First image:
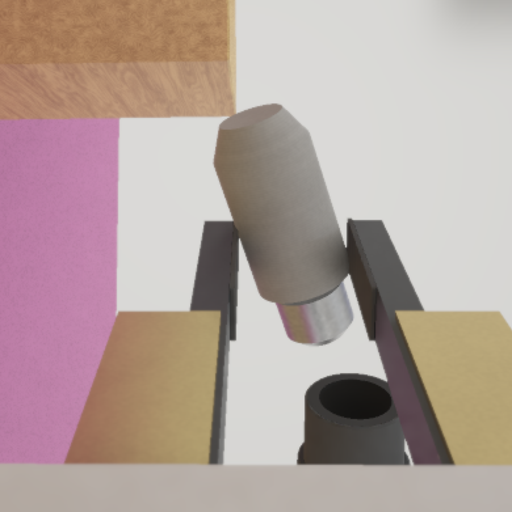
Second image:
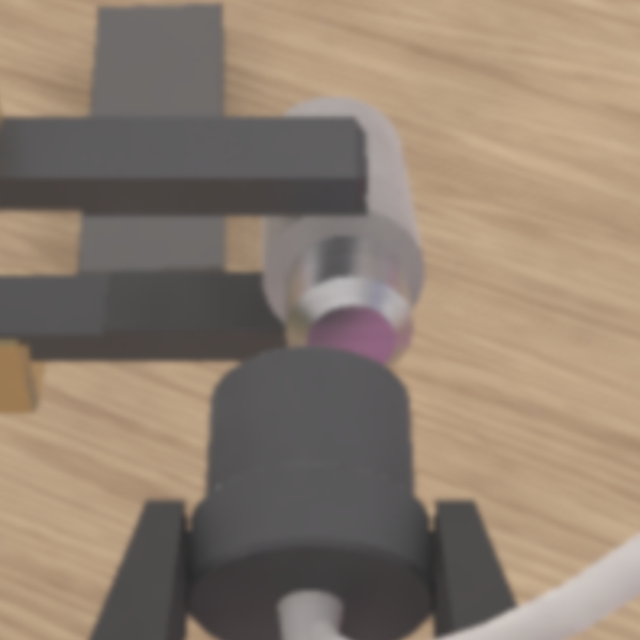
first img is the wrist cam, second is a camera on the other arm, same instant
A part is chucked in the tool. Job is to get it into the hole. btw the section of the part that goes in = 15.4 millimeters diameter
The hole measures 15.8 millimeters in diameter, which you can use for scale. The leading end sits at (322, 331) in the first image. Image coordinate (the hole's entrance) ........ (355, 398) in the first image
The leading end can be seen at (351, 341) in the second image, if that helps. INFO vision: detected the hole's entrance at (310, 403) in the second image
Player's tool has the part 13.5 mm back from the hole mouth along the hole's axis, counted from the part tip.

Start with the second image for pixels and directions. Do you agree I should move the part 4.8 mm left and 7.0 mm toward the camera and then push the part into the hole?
No. Tilt the part's back end 3° right and 18° toward the camera, pivoting on its leading end. Then make that move, and guide it straight in.
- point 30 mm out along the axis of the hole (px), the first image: (359, 271)
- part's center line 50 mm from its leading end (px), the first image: (253, 123)
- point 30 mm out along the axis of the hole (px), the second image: (310, 200)
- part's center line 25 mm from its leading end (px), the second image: (339, 231)
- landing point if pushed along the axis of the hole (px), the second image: (353, 438)
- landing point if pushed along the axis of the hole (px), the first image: (321, 386)

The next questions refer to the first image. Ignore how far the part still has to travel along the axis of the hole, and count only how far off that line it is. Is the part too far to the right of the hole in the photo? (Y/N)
N

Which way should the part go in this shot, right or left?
It should go right.
